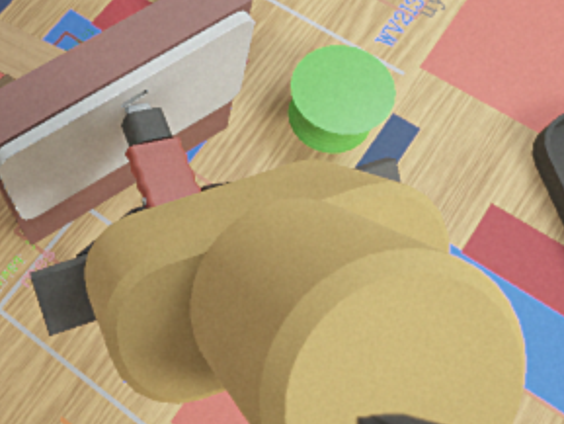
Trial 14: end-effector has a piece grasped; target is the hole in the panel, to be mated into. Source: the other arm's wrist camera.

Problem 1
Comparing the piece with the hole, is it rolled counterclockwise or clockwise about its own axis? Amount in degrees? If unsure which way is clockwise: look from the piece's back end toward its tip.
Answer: Unclear from this view: somewhere between 28° clockwise and 6° counterclockwise. I'd look again from closer, or from another side.
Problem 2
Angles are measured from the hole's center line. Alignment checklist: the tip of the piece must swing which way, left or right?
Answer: left
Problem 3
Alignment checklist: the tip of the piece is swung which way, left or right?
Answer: right
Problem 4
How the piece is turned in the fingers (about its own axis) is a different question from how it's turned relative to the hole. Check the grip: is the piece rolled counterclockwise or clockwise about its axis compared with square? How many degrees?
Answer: Unclear from this view: somewhere between 39° clockwise and 6° clockwise. A closer look or another angle would help.
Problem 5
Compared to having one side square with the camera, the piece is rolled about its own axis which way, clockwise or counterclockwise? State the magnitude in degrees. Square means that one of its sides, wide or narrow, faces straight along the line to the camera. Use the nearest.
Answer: Hard to tell from this view: probably between 34° clockwise and 0°. I'd look again from closer, or from another side.
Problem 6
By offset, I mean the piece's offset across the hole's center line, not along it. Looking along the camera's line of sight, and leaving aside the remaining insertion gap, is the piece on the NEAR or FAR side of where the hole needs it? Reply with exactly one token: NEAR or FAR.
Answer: FAR
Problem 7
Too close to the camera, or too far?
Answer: Too far.
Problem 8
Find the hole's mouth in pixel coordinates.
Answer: (134, 98)
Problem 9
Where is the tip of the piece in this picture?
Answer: (136, 105)
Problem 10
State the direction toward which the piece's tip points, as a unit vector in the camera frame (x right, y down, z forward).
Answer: [-0.31, -0.87, 0.37]
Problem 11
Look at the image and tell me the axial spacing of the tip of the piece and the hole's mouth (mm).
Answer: 1.3
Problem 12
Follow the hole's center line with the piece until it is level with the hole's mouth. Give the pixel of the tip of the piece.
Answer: (135, 103)
